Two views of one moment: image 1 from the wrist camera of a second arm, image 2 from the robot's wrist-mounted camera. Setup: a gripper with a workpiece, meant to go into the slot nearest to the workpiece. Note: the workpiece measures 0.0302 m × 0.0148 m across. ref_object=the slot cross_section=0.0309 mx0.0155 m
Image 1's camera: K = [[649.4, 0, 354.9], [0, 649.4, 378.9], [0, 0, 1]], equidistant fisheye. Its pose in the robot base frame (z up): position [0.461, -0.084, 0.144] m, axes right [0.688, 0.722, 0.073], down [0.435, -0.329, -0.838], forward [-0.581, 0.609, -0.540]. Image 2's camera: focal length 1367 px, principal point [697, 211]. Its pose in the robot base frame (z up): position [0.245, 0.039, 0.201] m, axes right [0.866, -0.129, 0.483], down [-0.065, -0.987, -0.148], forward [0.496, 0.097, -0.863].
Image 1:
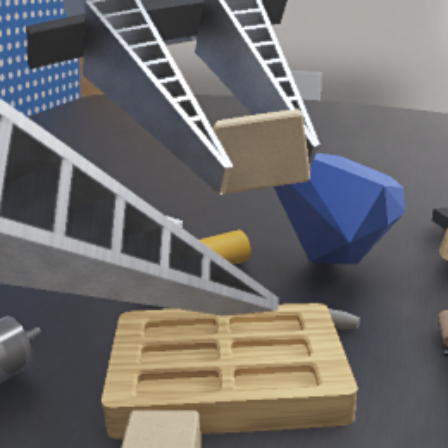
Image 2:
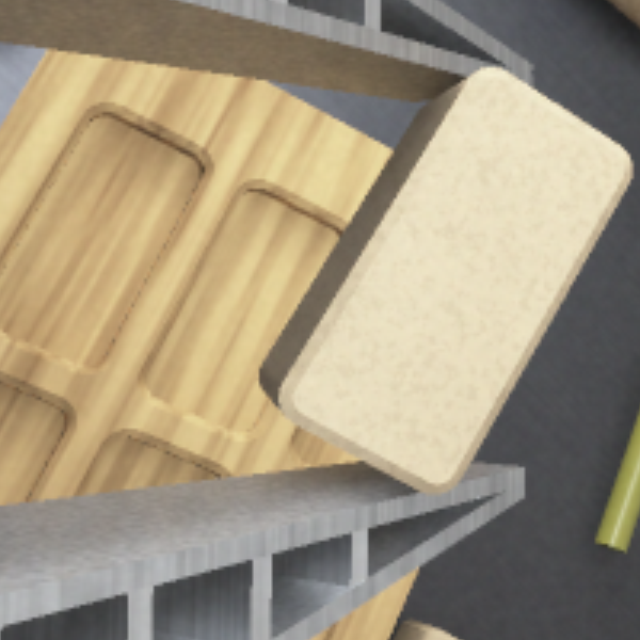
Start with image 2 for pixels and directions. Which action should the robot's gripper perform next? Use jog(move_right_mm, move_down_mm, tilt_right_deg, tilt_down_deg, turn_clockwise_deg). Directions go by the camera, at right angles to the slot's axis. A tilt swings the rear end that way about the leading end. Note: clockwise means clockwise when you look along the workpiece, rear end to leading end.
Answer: jog(-1.0, -3.0, 7, -7, -4)
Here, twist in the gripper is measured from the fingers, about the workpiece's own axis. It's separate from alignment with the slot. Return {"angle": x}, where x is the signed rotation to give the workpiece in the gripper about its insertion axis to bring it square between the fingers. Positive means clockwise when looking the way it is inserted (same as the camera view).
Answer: {"angle": -30}
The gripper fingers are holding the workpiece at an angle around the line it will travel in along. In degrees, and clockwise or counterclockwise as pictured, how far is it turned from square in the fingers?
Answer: 30 degrees, clockwise
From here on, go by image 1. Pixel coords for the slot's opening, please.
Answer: [270, 347]
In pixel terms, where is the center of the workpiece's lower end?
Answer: [266, 183]
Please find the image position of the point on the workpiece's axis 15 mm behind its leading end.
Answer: [261, 141]
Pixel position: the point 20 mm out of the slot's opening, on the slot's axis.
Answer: [270, 301]
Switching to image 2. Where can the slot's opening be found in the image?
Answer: [251, 308]
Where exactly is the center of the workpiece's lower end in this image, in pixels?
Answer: [412, 277]
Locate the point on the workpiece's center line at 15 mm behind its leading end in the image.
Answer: [444, 277]
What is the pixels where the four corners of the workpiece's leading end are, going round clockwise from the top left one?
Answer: [431, 107], [550, 182], [393, 451], [262, 380]
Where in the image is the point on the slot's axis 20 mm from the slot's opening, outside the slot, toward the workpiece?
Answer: [285, 293]
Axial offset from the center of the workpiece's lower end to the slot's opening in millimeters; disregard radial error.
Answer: 68 mm
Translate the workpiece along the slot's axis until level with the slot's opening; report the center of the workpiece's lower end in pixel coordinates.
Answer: [258, 331]
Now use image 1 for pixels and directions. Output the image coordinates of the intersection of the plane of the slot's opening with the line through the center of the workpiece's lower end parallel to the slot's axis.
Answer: [264, 350]
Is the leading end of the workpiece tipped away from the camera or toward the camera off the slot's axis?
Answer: Toward
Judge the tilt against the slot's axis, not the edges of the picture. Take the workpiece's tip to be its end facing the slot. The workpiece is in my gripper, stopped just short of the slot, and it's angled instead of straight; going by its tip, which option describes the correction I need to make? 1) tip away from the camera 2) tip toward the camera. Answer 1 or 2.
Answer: 1
